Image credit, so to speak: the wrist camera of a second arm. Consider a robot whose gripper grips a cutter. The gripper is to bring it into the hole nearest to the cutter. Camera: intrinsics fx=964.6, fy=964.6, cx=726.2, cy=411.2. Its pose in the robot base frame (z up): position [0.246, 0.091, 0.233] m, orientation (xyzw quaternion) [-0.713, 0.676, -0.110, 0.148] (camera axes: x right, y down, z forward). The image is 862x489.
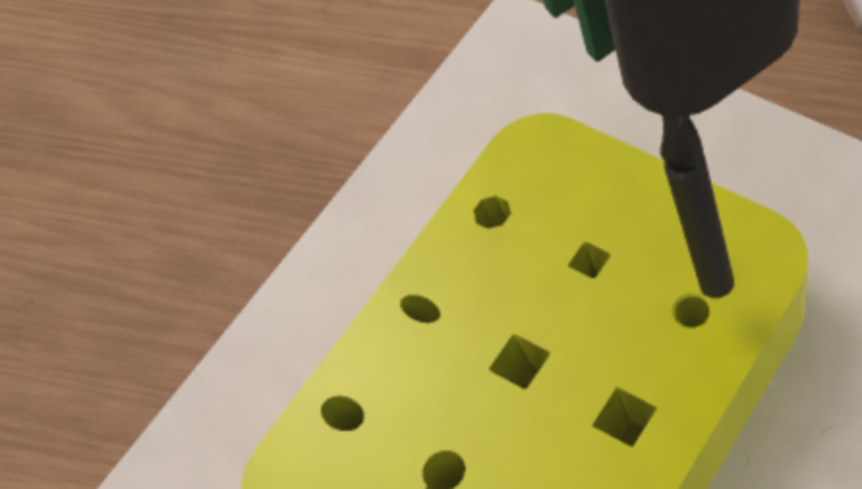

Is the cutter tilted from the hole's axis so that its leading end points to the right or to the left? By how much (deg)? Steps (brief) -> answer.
Leading end at [717, 285]
30 mm back along its center line: [687, 171]
If it were straight, that would be at [706, 186]
The difference has a component of 17.6 px to the left
At about 6.82 px/mm, that's 17.6 / 6.82 = 2.6 mm
Its top leans asin(2.6 / 30) = 5° that way, so its leading end points to the right
So: 5 degrees right
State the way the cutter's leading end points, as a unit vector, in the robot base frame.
[-0.09, -0.10, -0.99]
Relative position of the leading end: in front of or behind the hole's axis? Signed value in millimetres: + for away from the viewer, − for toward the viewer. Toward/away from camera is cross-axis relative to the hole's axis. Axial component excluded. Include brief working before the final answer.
Leading end at [717, 285], hole at [692, 310]
Gap along the axis ≈ 9.4 mm
Pushed straight in, it lands at [720, 310]
Its miss has a component of 3.4 px toward the viewer
Scale that way ≈ 4.85 px/mm
Offset = 3.4 / 4.85 = 0.7 mm
So: -0.7
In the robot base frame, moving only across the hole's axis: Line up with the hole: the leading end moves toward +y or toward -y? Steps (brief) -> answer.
Move to the right ≈ -5.1 mm, along [0.19, -0.98, 0.00]
Move away from the viewer ≈ 0.7 mm, along [0.98, 0.19, 0.00]
y: -5.1 × -0.98 + 0.7 × 0.19 = 5.1 mm
So: +y
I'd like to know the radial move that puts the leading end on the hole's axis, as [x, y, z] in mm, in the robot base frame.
[-0.3, 5.2, 0.0]
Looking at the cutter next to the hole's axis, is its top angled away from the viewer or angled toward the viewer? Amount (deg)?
6 degrees away
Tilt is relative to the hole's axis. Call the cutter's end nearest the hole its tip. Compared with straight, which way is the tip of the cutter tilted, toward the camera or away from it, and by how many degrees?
Toward the camera, 6°
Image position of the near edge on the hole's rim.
[694, 326]
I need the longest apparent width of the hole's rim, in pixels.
35
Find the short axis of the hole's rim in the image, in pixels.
31
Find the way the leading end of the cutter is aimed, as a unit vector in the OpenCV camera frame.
[0.14, 0.44, 0.89]
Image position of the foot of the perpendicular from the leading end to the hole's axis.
[688, 285]
